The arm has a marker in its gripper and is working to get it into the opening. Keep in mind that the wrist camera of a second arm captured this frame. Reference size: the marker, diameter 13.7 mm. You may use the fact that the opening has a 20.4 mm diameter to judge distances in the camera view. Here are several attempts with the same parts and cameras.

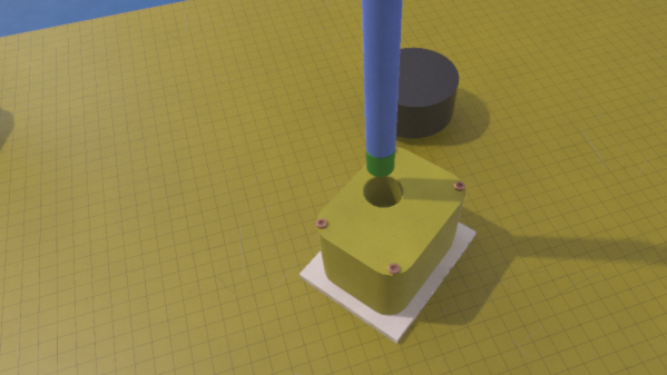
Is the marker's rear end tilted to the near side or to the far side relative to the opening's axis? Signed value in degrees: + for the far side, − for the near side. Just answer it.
0

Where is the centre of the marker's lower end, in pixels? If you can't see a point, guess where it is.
(380, 167)

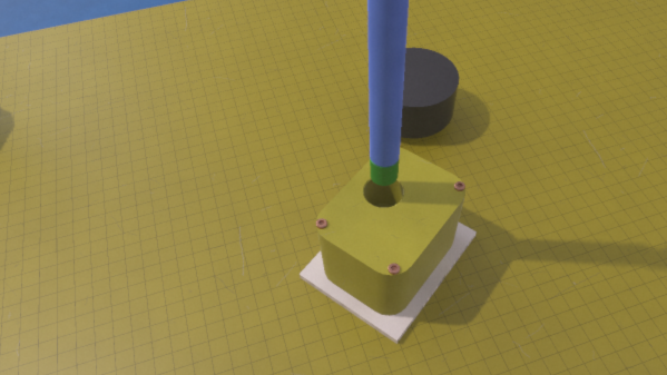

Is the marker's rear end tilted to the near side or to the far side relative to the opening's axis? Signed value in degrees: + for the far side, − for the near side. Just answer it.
0

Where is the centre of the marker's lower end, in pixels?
(384, 176)

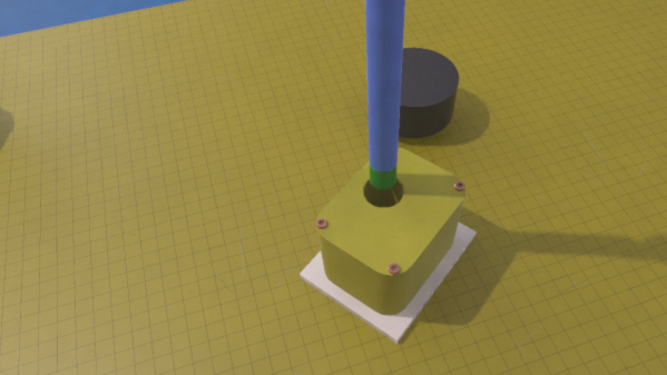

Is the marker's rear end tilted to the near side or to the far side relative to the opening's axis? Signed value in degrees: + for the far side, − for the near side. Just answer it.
0

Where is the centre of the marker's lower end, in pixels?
(382, 180)

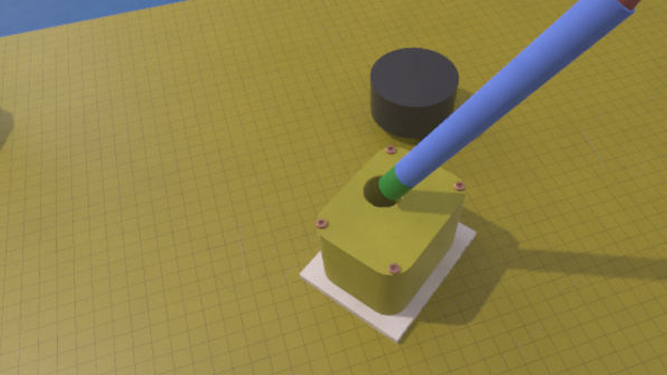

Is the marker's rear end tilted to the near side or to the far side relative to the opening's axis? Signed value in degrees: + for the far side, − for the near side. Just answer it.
-3

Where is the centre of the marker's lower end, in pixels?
(389, 188)

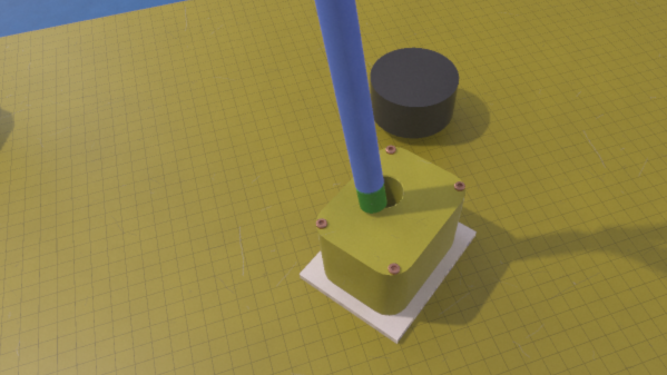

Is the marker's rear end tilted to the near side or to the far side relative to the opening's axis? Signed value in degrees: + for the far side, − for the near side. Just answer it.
8

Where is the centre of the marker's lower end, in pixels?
(373, 204)

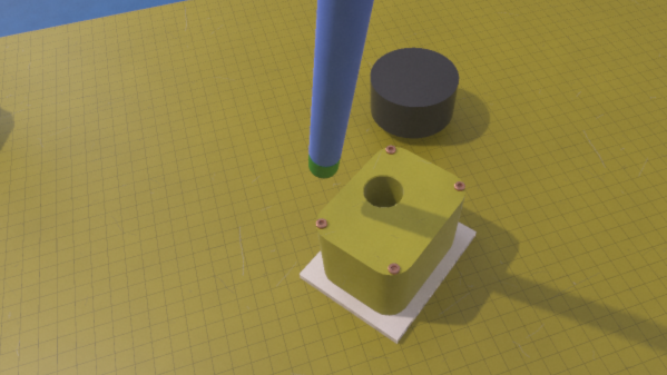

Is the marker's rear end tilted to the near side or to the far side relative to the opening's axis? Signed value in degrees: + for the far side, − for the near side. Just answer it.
-18

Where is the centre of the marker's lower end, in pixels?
(323, 165)

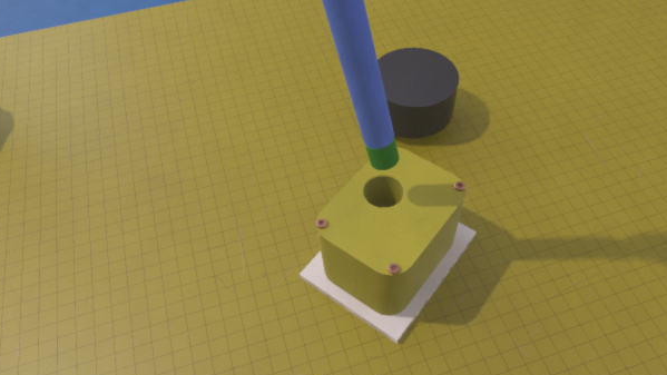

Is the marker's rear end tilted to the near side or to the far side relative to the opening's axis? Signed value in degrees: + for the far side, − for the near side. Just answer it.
3

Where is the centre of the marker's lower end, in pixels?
(385, 160)

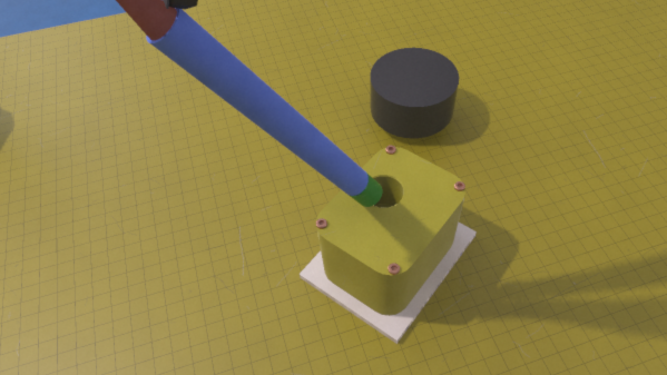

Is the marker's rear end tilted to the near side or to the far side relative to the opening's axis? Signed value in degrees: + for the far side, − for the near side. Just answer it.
-10

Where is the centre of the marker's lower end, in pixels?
(371, 195)
